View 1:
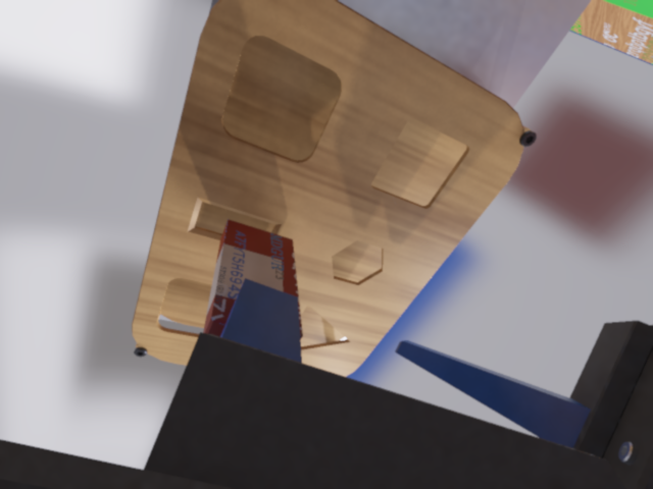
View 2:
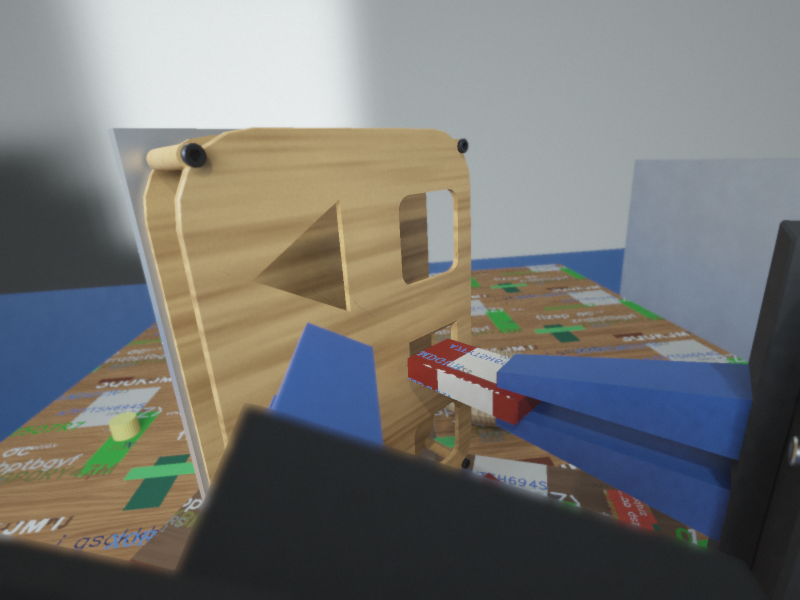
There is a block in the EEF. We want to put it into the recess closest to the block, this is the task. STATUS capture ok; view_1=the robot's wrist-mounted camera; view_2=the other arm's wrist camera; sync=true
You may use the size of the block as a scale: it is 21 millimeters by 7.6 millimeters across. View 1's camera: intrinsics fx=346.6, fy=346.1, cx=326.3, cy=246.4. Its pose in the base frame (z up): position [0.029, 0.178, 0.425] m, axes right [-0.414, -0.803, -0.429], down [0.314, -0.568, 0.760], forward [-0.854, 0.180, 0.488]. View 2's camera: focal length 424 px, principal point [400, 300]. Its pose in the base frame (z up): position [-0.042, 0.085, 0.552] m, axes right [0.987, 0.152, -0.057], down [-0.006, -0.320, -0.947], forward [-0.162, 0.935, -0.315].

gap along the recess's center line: 2.8 mm
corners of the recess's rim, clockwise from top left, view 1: [201, 203], [275, 226], [265, 249], [193, 229]
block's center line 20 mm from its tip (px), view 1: [255, 279]
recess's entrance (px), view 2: [434, 347]
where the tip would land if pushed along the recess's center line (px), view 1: [257, 233]
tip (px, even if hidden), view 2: [427, 357]
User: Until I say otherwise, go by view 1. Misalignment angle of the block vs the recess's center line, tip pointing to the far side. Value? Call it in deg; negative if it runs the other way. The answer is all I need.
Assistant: 0.1
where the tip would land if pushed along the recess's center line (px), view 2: [421, 355]
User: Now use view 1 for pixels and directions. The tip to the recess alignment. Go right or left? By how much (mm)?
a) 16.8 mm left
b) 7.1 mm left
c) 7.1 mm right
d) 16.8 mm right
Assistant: b
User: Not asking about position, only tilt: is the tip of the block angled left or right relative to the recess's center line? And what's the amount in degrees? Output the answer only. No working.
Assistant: right, 0.1°
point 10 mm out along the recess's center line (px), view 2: [457, 354]
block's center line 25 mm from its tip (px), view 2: [489, 380]
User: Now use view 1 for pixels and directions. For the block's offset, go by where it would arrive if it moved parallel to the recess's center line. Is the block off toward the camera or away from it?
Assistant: away
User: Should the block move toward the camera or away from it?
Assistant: toward
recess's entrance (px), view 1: [235, 227]
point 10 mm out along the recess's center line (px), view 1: [232, 246]
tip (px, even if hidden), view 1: [257, 237]
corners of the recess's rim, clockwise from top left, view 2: [412, 345], [454, 324], [455, 348], [413, 371]
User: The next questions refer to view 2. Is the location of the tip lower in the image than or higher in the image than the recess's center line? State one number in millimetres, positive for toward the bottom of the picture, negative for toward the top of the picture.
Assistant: 4.3
